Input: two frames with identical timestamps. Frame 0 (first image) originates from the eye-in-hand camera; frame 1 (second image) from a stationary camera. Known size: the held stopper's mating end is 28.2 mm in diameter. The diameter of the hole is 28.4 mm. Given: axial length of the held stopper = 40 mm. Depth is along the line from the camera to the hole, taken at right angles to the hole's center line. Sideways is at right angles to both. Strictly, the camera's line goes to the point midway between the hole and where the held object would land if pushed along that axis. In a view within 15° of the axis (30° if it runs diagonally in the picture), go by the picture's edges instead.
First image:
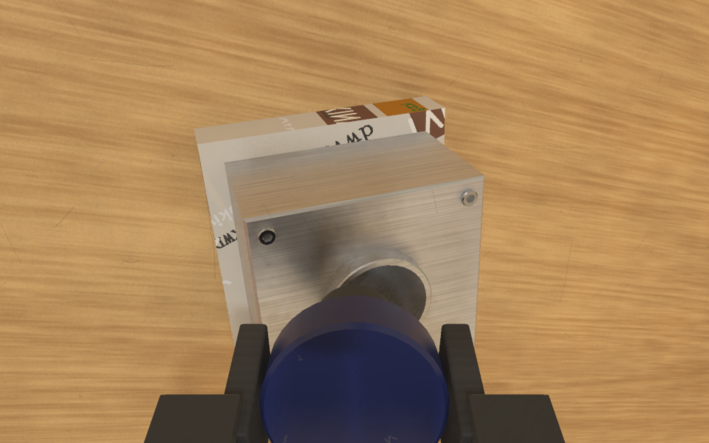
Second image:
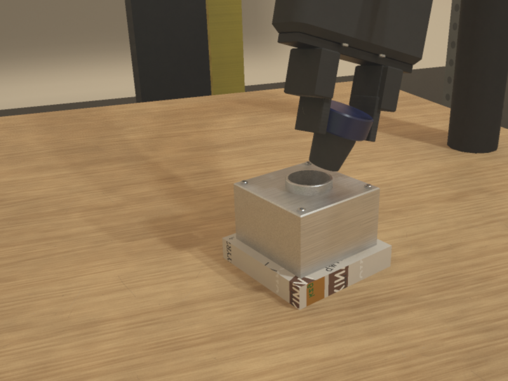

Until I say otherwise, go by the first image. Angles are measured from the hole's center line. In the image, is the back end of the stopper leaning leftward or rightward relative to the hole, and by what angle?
Leftward, 11.5°
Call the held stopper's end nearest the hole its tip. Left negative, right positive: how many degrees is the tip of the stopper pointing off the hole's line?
11.5°
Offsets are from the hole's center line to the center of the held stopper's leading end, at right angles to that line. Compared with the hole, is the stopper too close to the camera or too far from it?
Too close
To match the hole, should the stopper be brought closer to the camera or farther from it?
Farther
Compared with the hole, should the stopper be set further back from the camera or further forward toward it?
Further back
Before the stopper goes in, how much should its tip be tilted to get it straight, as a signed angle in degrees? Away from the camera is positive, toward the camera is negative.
-16.2°
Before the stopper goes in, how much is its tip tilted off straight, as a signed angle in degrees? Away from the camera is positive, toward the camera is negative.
+16.2°
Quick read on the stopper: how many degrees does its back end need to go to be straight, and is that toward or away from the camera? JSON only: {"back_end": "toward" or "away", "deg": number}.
{"back_end": "away", "deg": 16.2}
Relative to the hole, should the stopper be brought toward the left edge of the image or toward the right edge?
It should be brought toward the right edge.
